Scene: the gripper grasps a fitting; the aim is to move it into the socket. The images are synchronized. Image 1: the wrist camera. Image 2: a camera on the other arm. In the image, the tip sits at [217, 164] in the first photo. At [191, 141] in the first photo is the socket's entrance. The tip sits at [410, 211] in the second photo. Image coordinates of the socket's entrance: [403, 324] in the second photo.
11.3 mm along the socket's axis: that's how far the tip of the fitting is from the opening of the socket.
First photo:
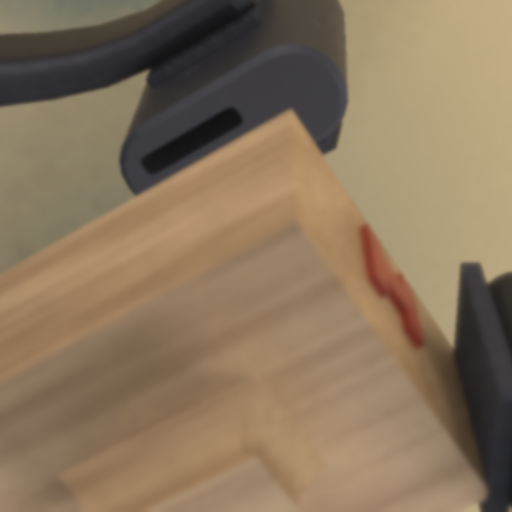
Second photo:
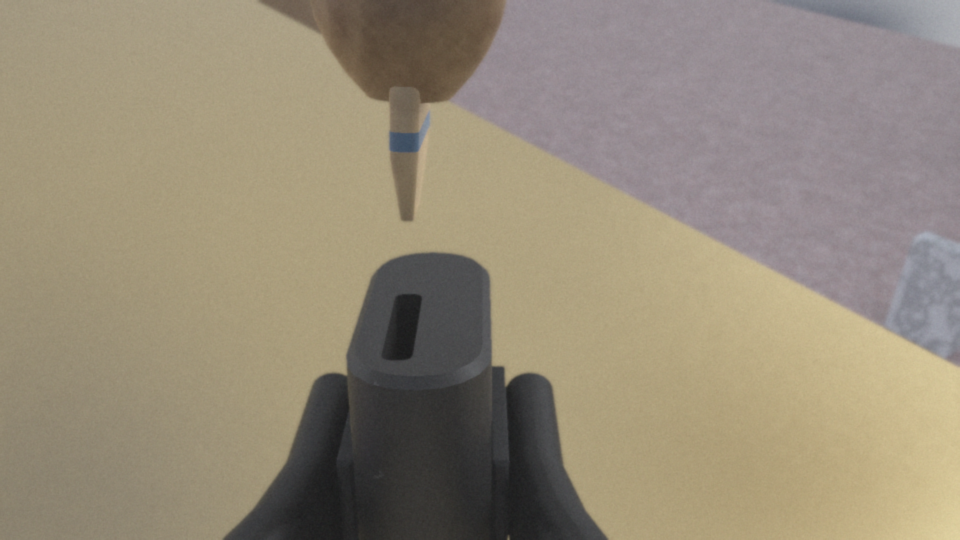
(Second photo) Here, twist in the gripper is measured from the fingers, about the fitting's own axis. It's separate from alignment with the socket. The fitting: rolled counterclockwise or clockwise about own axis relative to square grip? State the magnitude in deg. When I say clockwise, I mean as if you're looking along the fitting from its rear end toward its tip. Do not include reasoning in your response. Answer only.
Counterclockwise, 32 degrees

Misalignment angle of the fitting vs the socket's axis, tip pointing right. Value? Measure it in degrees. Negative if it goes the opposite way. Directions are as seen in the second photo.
-2

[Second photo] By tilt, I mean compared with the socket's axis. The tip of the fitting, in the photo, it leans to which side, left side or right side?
left

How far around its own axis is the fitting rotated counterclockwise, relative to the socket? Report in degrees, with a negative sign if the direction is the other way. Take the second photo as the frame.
-1

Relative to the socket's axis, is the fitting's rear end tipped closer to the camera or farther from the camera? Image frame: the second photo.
Farther

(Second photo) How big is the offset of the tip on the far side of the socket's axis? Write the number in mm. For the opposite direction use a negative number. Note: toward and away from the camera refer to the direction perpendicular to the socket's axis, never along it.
+5.0

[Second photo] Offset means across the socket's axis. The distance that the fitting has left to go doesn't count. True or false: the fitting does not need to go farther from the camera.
True

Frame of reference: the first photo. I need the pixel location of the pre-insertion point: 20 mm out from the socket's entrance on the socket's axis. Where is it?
[172, 211]

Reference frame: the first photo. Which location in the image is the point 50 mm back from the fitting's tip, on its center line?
[196, 424]

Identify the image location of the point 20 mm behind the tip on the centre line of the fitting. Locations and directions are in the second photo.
[412, 20]

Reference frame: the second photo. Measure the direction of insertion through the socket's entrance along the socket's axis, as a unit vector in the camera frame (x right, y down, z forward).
[0.00, 0.92, 0.38]

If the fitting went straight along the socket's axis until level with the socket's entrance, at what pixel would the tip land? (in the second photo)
[413, 304]

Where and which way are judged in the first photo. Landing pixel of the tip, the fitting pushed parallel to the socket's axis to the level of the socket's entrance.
[224, 127]
